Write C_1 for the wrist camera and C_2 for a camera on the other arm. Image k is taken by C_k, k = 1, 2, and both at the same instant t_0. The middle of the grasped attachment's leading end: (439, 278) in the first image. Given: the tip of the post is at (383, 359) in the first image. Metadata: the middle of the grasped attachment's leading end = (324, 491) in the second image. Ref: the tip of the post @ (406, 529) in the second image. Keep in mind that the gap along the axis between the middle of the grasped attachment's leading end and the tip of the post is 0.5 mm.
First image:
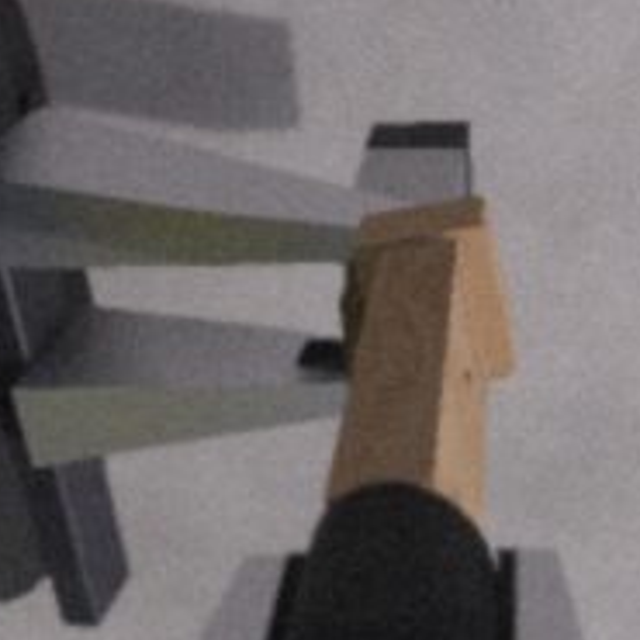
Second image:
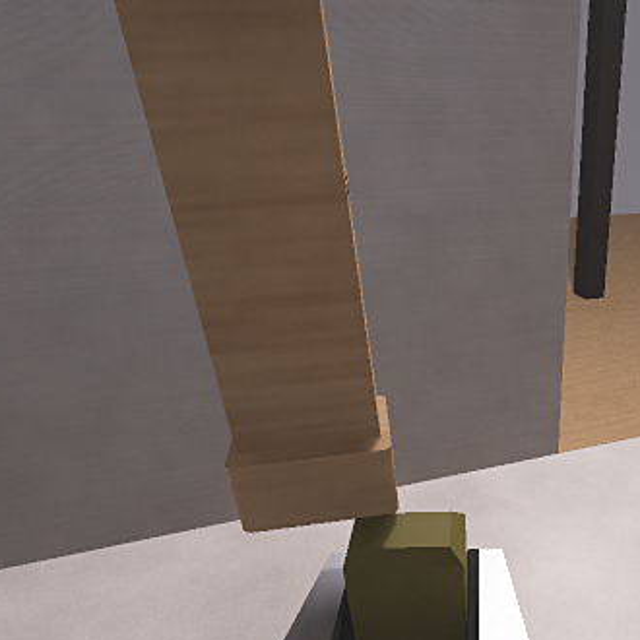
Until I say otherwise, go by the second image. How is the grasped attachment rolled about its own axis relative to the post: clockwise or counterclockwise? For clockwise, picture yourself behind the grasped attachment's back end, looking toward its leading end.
counterclockwise
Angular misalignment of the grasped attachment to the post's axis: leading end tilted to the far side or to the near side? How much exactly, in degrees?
2 degrees to the near side
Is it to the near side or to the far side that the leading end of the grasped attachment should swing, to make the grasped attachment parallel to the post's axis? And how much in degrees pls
2 degrees to the far side
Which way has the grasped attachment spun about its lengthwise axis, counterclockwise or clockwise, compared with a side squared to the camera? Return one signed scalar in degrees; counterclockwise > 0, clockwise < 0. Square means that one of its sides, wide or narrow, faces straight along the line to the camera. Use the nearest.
-7
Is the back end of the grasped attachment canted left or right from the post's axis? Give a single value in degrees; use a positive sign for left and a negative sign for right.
+1
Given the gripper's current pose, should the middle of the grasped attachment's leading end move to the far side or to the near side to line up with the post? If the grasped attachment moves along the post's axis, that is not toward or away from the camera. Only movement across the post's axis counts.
near side
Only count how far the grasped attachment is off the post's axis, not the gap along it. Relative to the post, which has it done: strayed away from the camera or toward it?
away
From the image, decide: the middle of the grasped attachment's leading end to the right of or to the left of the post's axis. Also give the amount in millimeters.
8.7 mm left
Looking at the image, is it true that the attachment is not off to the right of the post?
Yes
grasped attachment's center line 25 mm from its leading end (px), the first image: (425, 393)
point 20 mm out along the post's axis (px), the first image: (360, 459)
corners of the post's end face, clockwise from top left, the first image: (351, 320), (408, 320), (414, 396), (359, 397)
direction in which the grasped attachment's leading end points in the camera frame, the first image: [-0.03, -0.51, 0.86]
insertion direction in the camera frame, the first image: [0.00, -0.53, 0.85]
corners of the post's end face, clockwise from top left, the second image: (365, 513), (451, 511), (449, 546), (357, 548)
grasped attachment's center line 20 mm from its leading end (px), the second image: (292, 336)
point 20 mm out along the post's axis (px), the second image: (389, 369)
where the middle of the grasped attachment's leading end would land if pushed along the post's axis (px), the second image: (324, 495)
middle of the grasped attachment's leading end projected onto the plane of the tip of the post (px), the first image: (440, 276)
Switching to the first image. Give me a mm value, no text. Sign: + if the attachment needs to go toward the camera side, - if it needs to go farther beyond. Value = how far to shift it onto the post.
-11.9
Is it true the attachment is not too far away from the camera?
Yes
